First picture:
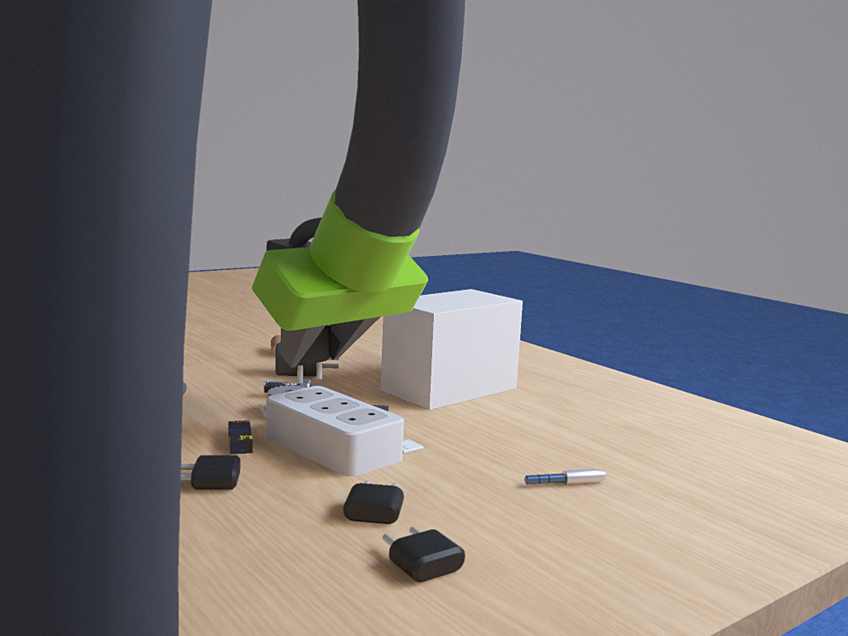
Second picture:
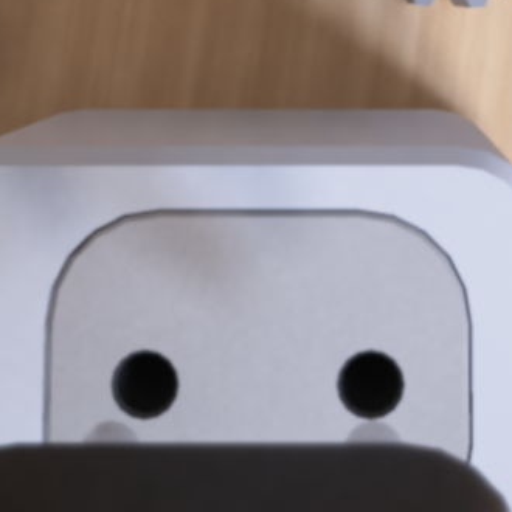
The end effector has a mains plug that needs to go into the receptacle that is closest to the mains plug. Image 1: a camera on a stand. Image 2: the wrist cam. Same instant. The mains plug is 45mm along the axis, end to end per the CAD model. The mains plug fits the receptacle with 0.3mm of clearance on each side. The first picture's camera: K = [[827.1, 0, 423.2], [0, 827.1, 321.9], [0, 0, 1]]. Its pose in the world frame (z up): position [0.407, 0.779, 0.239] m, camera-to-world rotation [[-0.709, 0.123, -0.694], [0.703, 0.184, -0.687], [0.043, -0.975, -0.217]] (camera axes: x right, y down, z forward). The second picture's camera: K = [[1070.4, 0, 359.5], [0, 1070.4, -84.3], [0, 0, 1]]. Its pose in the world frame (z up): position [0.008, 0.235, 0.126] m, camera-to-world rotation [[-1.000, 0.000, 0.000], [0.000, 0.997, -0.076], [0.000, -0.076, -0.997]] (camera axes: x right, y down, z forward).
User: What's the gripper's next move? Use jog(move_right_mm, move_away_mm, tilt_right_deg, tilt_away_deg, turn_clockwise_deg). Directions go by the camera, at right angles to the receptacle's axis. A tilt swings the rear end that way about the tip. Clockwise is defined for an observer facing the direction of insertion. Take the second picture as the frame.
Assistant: jog(-0.2, -0.2, 0, 0, 0)
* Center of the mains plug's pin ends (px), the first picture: (309, 380)
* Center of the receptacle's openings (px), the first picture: (309, 395)
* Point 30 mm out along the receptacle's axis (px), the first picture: (309, 359)
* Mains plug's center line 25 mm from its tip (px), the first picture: (310, 350)
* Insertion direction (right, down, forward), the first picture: [-0.04, 0.98, 0.22]
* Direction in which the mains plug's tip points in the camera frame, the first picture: [-0.04, 0.98, 0.22]
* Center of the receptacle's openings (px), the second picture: (257, 384)
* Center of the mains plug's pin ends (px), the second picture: (242, 449)
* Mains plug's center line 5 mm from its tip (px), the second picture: (235, 480)
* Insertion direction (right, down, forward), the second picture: [0.00, 0.08, 1.00]
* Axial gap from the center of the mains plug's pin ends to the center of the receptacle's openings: 12.3 mm
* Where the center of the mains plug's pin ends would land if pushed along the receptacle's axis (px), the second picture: (258, 387)
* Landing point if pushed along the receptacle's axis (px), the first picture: (309, 395)
